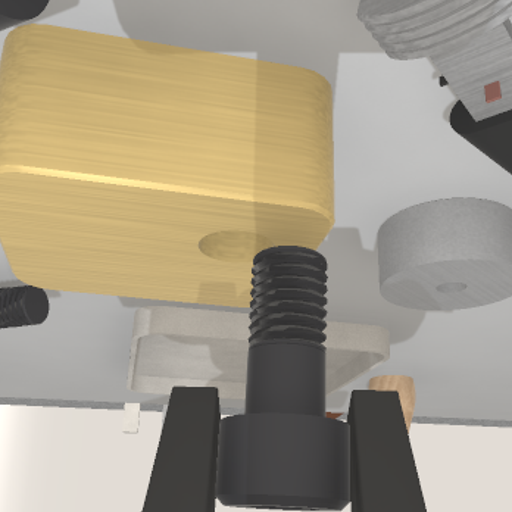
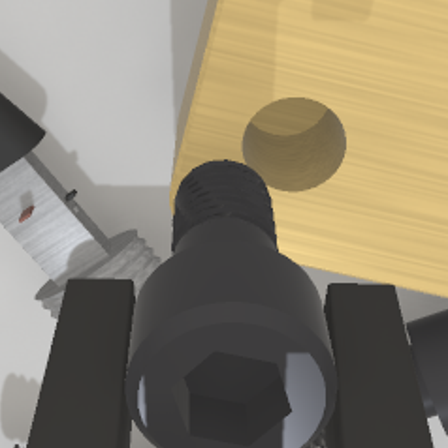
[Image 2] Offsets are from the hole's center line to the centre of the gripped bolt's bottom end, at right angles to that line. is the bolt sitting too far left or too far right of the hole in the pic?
too far left
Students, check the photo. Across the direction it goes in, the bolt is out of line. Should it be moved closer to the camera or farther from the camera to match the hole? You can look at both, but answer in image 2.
Closer
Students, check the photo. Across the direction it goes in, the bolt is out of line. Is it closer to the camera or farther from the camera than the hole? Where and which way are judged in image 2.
Farther
